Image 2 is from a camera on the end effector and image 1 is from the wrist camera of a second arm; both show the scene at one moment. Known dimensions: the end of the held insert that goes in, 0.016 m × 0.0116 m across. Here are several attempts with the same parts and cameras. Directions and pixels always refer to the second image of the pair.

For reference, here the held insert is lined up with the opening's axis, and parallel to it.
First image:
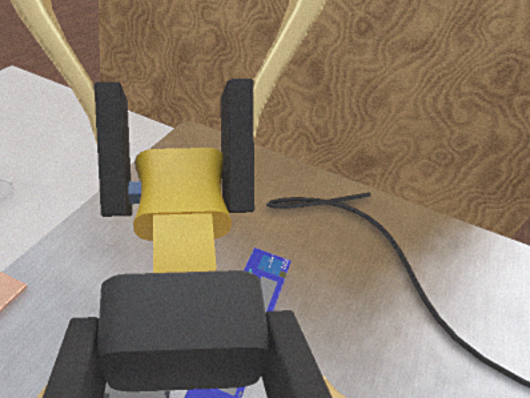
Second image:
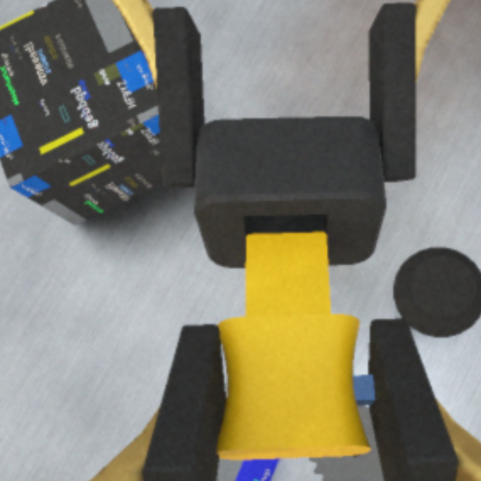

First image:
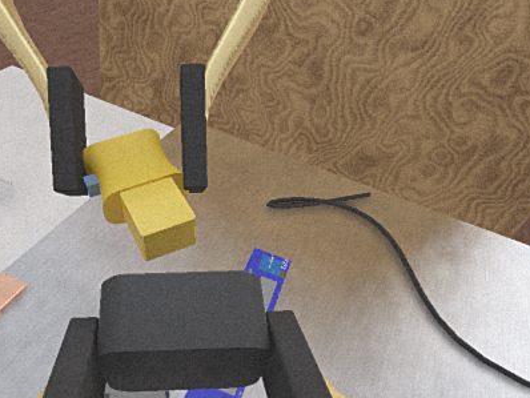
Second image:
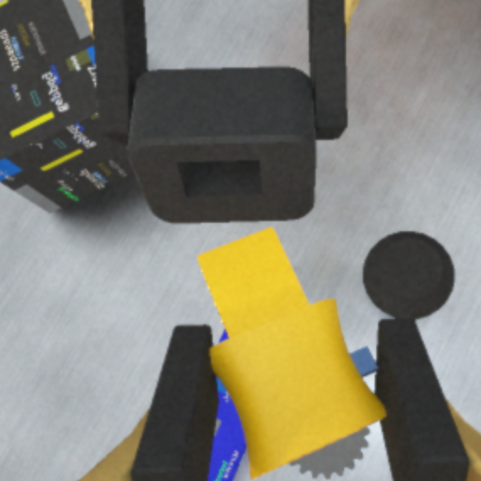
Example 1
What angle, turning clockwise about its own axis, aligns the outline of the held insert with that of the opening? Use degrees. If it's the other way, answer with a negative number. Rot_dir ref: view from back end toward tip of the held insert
0

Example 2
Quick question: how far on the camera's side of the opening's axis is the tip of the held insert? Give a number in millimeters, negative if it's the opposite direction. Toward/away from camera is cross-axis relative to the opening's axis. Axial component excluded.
-0.3

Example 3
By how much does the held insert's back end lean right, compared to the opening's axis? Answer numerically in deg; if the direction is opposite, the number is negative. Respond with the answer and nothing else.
22

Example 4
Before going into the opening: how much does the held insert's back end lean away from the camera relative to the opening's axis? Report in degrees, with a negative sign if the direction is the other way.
4

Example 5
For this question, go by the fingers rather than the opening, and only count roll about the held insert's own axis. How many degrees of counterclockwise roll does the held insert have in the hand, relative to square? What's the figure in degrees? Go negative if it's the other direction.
-1
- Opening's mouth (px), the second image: (221, 179)
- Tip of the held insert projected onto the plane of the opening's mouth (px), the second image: (237, 180)
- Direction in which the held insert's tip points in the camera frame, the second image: [-0.41, -0.86, 0.31]

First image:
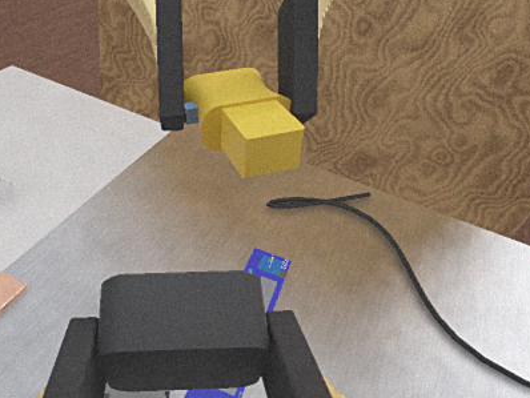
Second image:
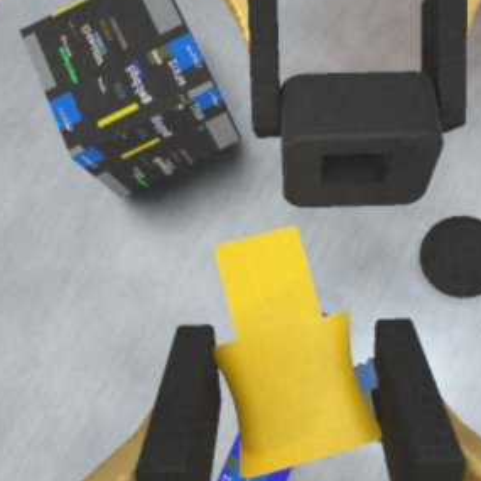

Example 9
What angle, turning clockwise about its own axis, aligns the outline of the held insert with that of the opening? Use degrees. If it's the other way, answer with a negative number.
0

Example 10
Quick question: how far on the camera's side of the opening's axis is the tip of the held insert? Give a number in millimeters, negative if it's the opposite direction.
20.3

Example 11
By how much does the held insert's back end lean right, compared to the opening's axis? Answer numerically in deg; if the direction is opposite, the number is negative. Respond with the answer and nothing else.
13

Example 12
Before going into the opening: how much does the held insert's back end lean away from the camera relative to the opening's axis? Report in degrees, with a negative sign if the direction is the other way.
17

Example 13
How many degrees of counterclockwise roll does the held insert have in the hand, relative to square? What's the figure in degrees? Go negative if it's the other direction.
-2
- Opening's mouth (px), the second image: (355, 169)
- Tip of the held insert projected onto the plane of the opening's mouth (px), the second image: (255, 121)
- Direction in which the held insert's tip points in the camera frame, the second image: [-0.26, -0.95, 0.14]
